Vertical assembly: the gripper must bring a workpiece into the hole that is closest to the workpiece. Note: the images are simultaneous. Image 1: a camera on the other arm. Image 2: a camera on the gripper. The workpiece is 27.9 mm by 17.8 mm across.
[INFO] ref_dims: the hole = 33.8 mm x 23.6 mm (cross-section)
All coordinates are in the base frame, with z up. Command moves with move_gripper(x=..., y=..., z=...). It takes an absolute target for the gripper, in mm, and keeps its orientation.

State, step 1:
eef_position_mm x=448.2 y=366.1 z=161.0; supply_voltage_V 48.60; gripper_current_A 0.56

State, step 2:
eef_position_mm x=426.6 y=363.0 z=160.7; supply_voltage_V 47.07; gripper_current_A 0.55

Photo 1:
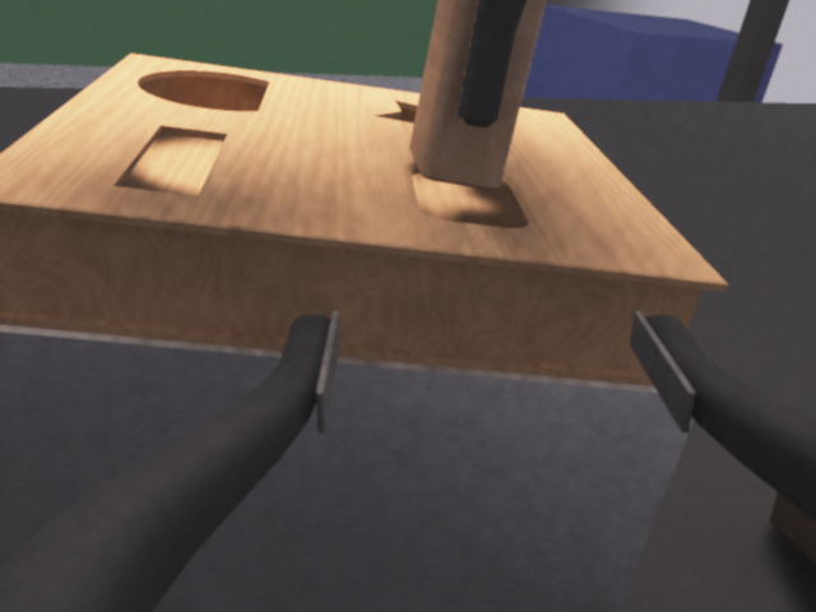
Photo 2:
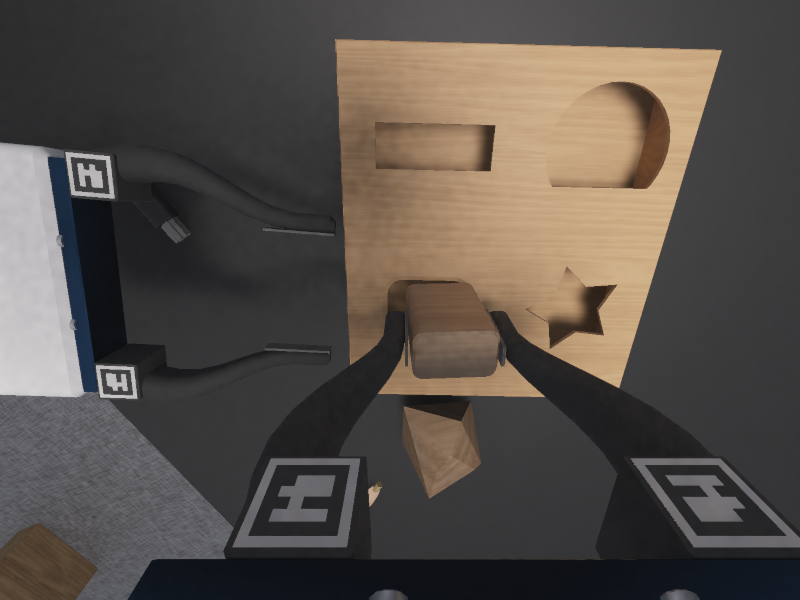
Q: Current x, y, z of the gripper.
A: x=426.6 y=363.0 z=160.7

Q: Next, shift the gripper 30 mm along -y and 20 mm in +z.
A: move_gripper(x=426.6, y=333.0, z=180.7)
